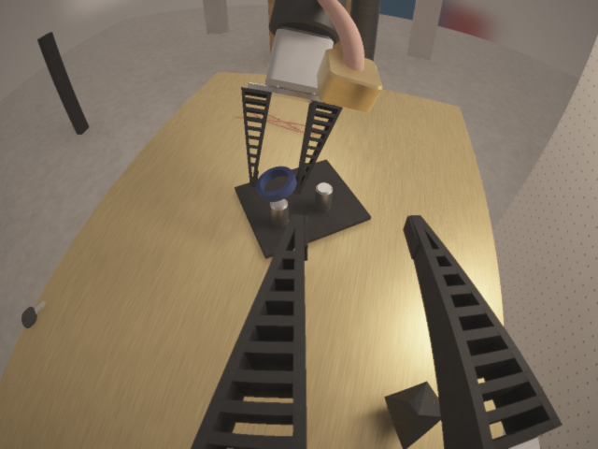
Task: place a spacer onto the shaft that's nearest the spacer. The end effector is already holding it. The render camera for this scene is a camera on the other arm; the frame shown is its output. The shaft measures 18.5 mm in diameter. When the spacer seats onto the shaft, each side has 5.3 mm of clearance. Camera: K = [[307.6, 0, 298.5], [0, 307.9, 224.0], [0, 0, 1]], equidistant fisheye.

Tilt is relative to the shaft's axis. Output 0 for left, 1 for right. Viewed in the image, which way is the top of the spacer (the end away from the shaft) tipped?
0
